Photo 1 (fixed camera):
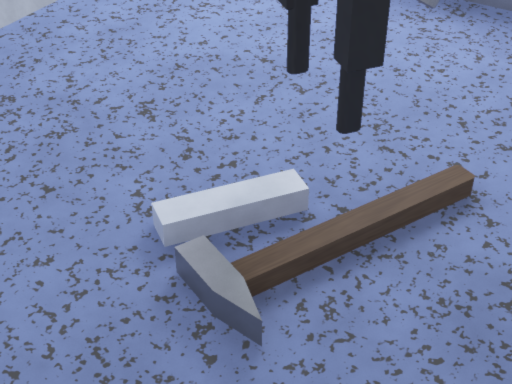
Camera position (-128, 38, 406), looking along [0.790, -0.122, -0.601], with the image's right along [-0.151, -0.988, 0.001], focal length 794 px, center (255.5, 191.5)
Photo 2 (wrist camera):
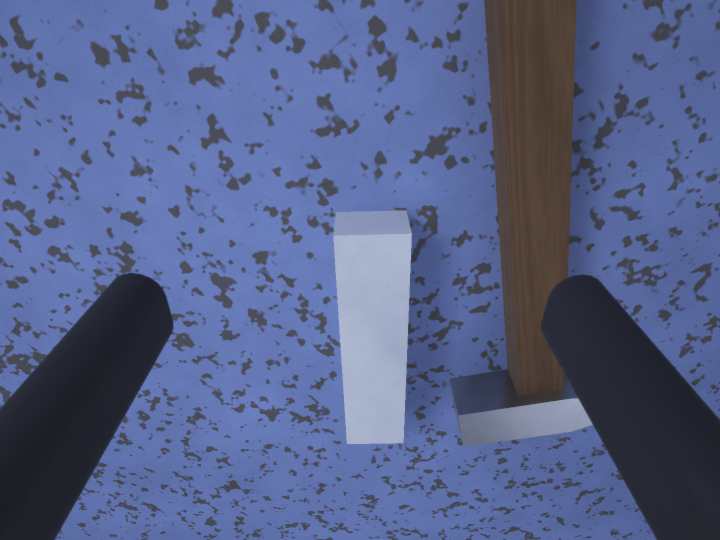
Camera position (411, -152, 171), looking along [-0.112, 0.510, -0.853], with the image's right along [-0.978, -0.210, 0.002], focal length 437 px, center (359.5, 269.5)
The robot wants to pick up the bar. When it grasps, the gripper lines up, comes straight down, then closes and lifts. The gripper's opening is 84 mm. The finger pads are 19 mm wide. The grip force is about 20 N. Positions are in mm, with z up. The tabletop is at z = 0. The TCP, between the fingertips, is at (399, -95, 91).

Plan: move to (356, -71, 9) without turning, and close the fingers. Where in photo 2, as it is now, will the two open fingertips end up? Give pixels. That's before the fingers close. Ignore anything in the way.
(346, 252) and (543, 253)

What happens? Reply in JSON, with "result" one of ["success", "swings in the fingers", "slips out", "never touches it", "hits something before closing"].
{"result": "hits something before closing"}
